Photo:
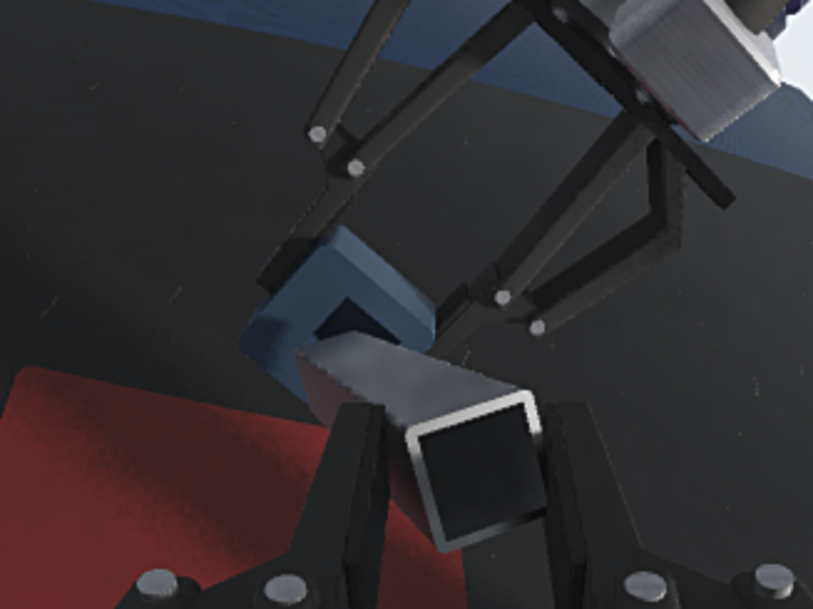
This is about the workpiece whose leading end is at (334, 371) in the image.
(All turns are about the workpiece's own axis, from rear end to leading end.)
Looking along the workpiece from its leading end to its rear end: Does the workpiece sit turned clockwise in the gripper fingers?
yes
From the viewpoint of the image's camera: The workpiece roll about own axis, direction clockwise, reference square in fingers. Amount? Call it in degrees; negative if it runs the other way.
-14
